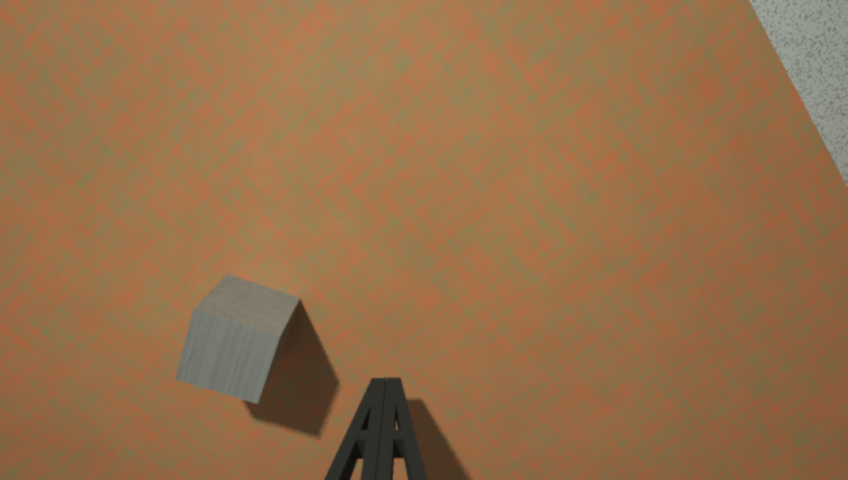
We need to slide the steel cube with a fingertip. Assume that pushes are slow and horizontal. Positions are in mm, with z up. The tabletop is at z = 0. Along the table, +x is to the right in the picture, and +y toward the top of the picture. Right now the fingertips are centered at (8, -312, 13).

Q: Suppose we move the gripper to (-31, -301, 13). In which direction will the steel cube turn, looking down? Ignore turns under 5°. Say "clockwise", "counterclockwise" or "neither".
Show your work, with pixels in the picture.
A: The push goes from (386, 383) to (255, 355).
In the picture, it goes mostly left.
The center of mass is at (241, 336).
The push's line passes below the center of mass.
Pushing left, below the center of mass, turns it clockwise.
Answer: clockwise
